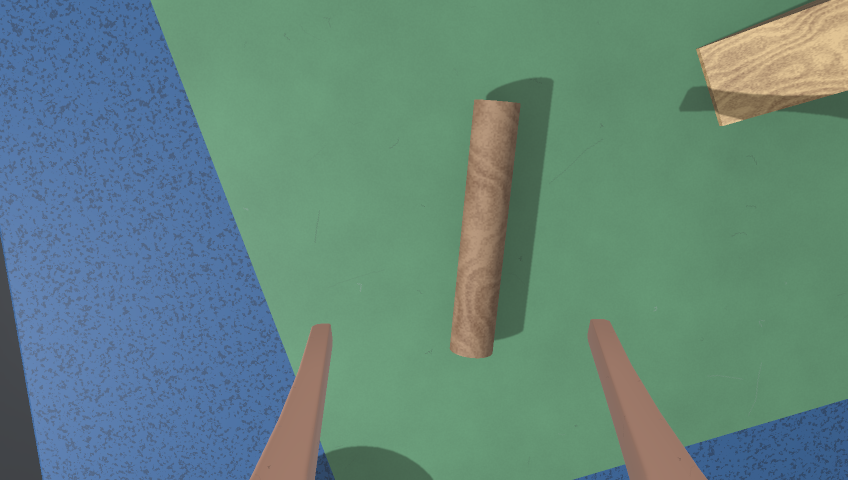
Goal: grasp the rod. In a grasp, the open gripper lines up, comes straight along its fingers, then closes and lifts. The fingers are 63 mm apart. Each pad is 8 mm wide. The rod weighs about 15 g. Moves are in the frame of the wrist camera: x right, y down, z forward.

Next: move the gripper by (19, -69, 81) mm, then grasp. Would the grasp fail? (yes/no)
yes

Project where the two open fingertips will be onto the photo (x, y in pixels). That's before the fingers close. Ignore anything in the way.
(415, 116) and (583, 113)

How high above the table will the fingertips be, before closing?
18 mm

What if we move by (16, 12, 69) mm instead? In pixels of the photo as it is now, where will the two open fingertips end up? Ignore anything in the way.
(406, 337) and (584, 334)

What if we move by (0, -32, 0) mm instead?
(331, 200) and (588, 196)
